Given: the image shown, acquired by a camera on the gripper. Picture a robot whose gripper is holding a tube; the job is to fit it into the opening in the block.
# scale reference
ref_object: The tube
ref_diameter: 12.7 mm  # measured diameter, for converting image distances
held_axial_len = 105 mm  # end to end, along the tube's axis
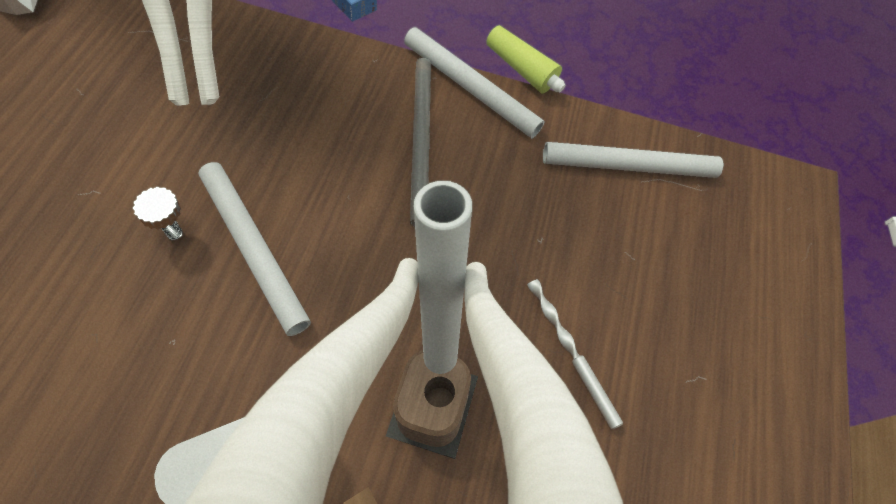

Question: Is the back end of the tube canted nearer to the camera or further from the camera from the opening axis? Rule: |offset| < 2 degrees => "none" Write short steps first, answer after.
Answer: Tip at [440, 357]
50 mm back along its center line: [441, 304]
If it were straight, that would be at [441, 304]
The difference has a component of 0.0 px further from the camera
At about 3.08 px/mm, that's 0.0 / 3.08 = 0.0 mm
Its back end leans asin(0.0 / 50) = 0° that way
Answer: none
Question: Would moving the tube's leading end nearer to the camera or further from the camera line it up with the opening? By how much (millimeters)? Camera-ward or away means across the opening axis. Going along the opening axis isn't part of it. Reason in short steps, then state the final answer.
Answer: Tip at [440, 357], opening at [439, 391]
Gap along the axis ≈ 35.1 mm
Pushed straight in, it lands at [440, 383]
Its miss has a component of 8.7 px further from the camera
Scale that way ≈ 2.31 px/mm
Offset = 8.7 / 2.31 = 3.8 mm
Answer: nearer, 3.8 mm
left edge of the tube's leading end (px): [423, 357]
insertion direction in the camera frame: [-0.02, 0.48, 0.88]
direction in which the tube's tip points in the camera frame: [-0.02, 0.48, 0.88]
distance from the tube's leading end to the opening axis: 3.8 mm
